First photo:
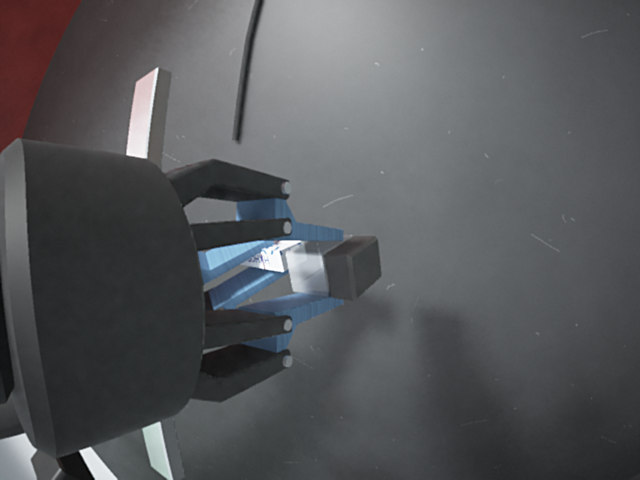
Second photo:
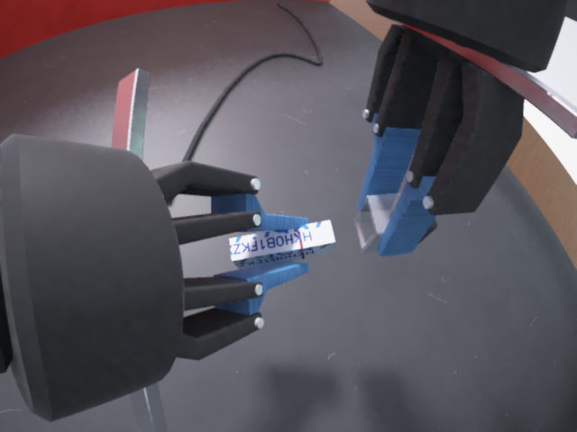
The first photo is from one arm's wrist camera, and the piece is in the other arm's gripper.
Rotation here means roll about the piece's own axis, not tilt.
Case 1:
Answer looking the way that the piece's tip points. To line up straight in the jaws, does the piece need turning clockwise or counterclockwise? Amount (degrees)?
clockwise, 24 degrees

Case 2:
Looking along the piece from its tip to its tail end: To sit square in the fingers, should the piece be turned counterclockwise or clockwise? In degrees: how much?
counterclockwise, 24 degrees

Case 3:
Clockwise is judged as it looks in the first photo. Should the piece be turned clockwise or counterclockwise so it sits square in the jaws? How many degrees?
counterclockwise, 24 degrees

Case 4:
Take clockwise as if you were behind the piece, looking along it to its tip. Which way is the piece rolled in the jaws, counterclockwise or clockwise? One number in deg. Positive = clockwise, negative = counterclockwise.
-24
